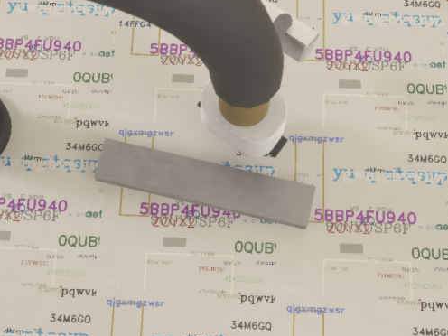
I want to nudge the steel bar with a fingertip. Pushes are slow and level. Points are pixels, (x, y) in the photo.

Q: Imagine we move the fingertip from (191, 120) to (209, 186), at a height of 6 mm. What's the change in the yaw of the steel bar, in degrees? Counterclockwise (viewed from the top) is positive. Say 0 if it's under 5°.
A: 0

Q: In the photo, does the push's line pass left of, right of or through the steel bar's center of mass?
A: Through it

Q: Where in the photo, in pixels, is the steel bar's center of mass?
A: (204, 183)

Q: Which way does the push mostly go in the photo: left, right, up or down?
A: down
